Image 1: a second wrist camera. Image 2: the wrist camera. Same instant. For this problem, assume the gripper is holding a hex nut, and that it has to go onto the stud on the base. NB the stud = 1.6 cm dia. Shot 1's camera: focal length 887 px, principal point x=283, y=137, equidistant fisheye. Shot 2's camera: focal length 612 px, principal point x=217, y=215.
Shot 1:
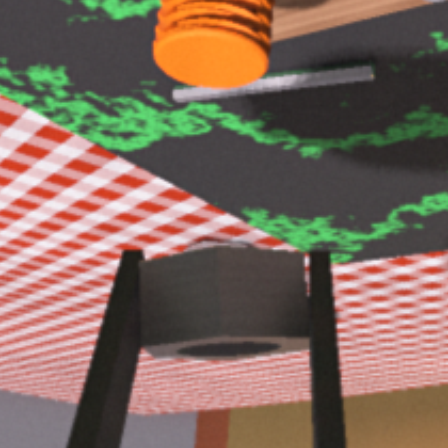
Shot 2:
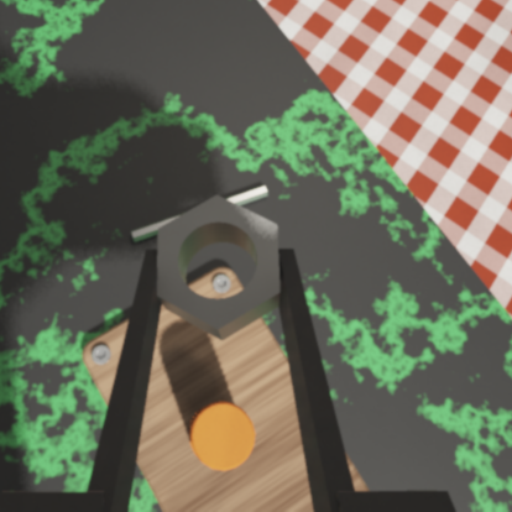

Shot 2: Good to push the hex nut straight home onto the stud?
Not yet. Swing the hex nut's rear end 7.6° right and 3.0° down in the image, pivoting on its leading end. Move the hex nut 1.4 mm right and 35.1 mm down in the image. Then push it straight on.

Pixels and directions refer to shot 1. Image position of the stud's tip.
x=210, y=63

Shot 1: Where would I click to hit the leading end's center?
x=224, y=266

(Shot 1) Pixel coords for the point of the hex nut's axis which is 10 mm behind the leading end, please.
x=227, y=327

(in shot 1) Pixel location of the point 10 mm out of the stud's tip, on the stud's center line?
x=202, y=131

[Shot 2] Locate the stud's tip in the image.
x=223, y=435

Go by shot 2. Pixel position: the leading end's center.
x=221, y=276

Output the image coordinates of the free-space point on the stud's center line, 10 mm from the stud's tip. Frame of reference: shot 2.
x=226, y=437

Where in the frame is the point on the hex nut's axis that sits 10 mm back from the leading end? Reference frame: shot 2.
x=218, y=264

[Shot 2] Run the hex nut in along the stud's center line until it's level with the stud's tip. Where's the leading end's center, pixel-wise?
x=217, y=291

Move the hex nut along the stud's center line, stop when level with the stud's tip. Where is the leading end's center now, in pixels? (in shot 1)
x=233, y=164

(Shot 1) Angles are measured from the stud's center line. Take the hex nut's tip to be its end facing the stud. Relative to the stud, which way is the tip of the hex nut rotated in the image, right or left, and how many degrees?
Left, 7.8 degrees
